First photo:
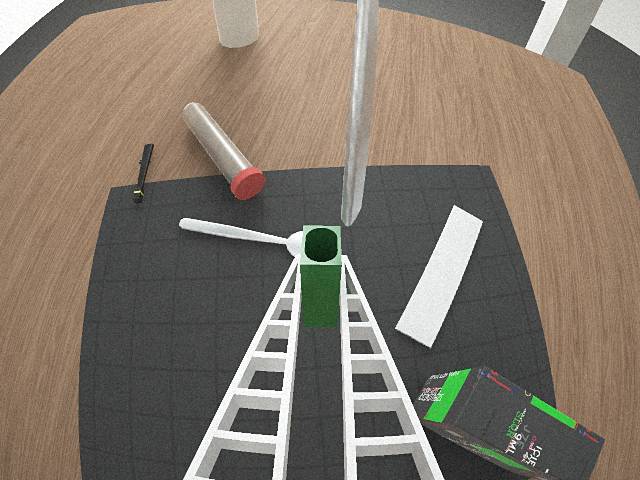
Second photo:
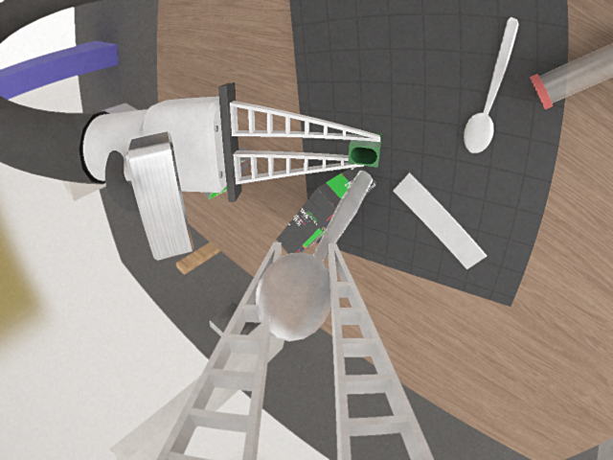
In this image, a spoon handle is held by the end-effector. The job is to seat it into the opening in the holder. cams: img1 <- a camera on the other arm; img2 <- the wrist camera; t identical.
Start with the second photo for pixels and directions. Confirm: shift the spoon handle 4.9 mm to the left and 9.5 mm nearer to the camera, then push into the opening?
No. Swing the spoon handle's rear end 7° to the right, pivoting on its leading end. Roll it 29° anticlockwise, as seen from its rear end. Then make that move, and guide it straight in.
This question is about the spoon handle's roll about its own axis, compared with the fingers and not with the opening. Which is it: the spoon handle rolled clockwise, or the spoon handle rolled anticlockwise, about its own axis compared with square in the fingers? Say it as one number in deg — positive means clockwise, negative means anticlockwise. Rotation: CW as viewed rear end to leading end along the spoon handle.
29
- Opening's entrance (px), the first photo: (321, 243)
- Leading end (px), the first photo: (350, 220)
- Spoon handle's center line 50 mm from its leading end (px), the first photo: (362, 82)
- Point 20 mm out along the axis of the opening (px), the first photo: (321, 197)
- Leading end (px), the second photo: (366, 174)
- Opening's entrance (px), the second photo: (363, 155)
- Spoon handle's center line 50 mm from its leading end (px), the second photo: (347, 208)
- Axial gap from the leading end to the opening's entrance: 8.1 mm
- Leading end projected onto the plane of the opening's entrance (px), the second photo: (367, 170)
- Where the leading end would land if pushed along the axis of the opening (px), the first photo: (349, 237)
